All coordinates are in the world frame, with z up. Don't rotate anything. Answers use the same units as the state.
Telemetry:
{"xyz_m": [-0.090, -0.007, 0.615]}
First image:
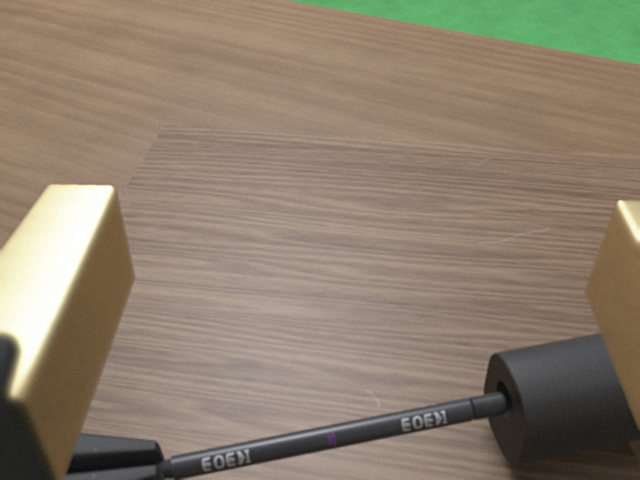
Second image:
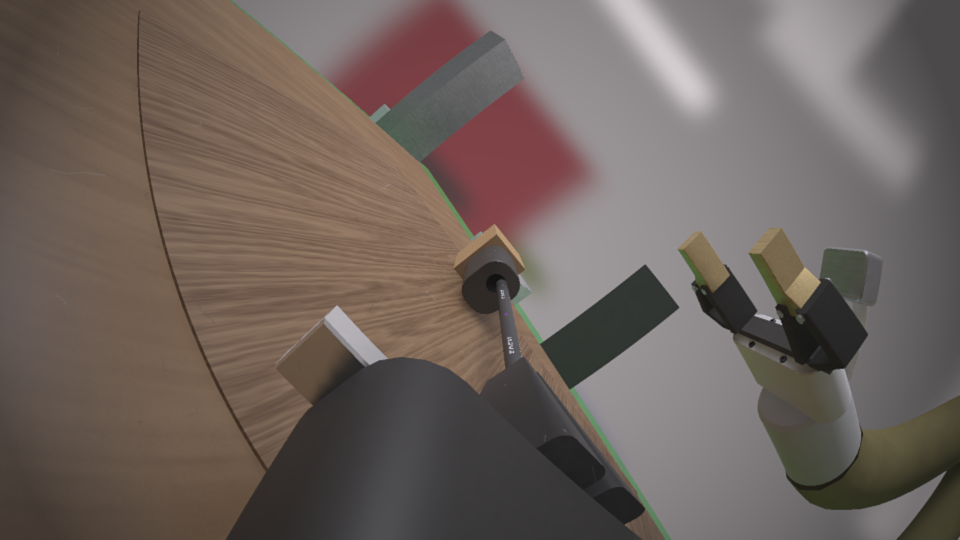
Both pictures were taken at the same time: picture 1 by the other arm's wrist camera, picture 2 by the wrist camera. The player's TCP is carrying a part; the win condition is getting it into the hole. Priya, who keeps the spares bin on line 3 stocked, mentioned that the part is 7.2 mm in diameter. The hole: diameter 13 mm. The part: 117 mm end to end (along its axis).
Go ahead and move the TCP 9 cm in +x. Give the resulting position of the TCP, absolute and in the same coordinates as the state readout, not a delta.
[0.000, -0.007, 0.615]
